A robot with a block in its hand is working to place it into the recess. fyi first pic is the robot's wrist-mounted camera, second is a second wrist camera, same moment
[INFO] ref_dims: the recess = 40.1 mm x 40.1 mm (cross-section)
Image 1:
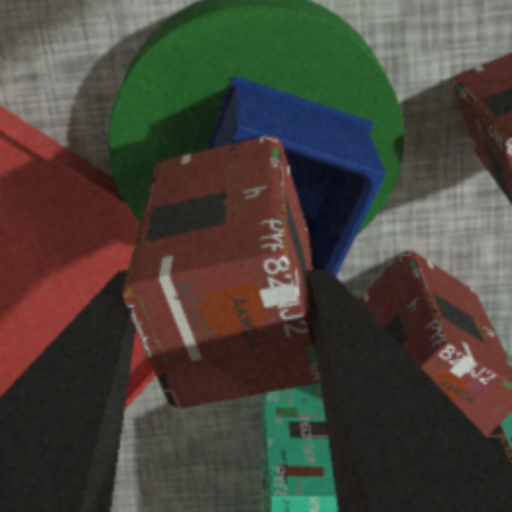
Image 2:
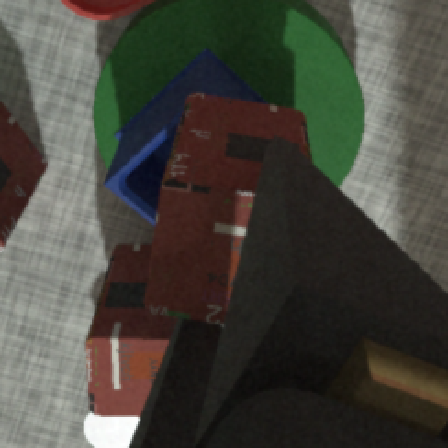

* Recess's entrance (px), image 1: (284, 215)
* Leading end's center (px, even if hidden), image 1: (232, 202)
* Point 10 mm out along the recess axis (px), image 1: (286, 233)
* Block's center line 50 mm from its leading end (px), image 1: (225, 319)
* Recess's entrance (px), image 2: (202, 184)
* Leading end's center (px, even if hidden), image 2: (237, 155)
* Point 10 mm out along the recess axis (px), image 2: (201, 201)
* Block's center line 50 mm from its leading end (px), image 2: (231, 246)
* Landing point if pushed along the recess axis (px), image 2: (237, 152)
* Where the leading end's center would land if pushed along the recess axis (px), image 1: (232, 199)
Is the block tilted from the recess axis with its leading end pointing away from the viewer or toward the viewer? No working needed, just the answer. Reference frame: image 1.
Toward
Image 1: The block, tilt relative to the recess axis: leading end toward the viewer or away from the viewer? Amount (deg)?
Toward, 2.3°
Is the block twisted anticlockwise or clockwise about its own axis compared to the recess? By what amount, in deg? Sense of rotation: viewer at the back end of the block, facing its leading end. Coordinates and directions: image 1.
Anticlockwise, 35.7°
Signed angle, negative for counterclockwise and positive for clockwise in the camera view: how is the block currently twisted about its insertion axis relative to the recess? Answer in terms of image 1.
-35.7°
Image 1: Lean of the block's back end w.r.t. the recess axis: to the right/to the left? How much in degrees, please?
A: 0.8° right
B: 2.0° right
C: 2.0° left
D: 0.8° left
C
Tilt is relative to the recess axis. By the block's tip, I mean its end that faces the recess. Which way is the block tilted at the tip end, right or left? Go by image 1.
Right
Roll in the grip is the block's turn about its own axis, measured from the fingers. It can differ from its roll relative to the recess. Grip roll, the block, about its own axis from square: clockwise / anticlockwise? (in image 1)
Anticlockwise
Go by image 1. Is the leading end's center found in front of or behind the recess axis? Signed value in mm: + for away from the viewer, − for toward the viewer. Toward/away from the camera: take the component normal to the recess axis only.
-7
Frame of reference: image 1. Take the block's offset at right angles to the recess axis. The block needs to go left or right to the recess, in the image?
Right
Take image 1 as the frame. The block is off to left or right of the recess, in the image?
Left
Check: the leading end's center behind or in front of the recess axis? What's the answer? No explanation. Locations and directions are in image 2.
In front
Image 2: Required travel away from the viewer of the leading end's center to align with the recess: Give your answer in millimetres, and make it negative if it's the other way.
13
